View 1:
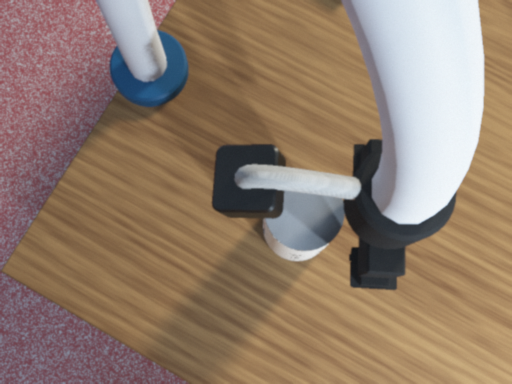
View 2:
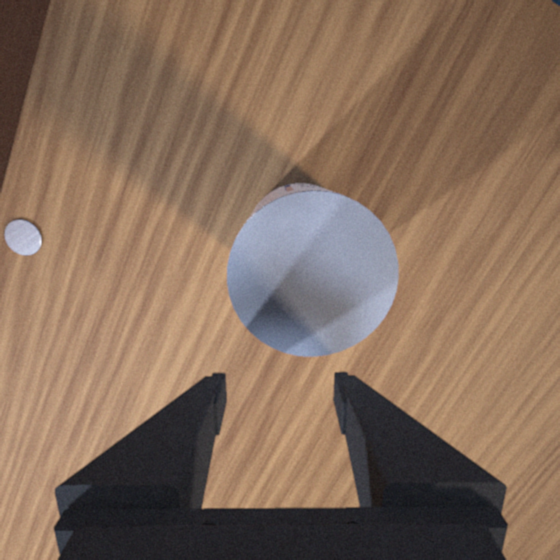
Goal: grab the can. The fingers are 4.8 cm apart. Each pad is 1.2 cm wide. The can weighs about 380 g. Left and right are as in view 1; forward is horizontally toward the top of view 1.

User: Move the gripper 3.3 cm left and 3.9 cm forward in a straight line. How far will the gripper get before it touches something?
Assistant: All the way
